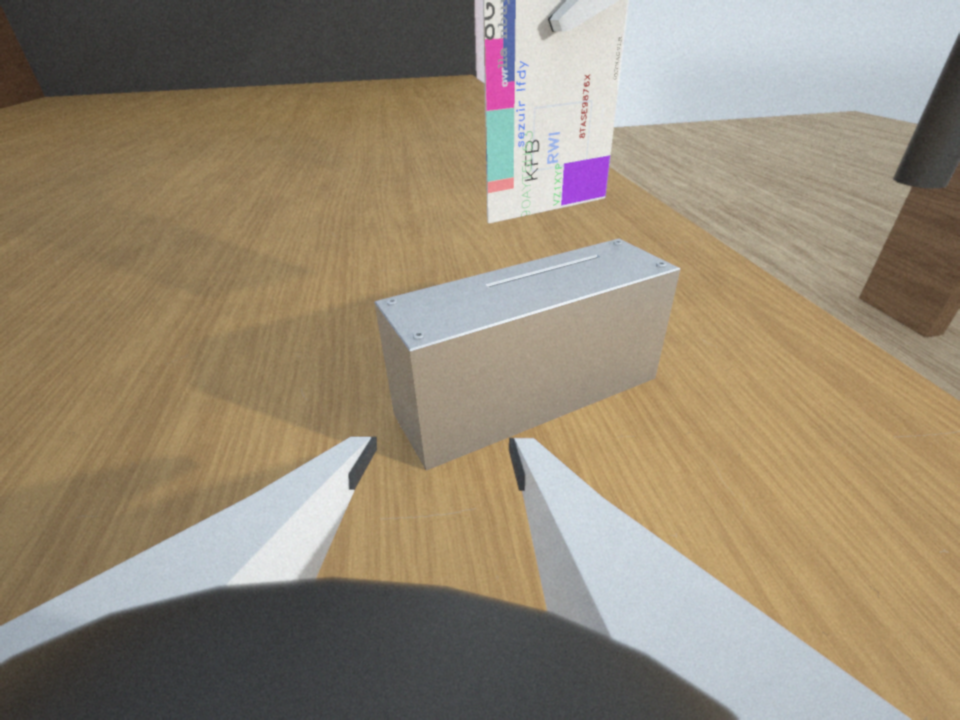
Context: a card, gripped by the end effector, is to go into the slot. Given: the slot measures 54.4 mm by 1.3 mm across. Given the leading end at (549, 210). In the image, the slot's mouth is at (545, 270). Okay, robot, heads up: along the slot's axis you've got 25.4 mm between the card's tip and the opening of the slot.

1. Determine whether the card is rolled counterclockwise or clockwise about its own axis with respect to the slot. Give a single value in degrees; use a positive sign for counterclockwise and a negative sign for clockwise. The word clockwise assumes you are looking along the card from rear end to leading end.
0
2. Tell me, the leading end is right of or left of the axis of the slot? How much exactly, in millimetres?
0.0 mm
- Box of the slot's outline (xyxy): [490, 256, 597, 285]
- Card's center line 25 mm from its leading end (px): (552, 141)
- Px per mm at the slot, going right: 2.4
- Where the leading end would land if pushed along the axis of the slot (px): (545, 270)
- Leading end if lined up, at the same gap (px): (549, 210)
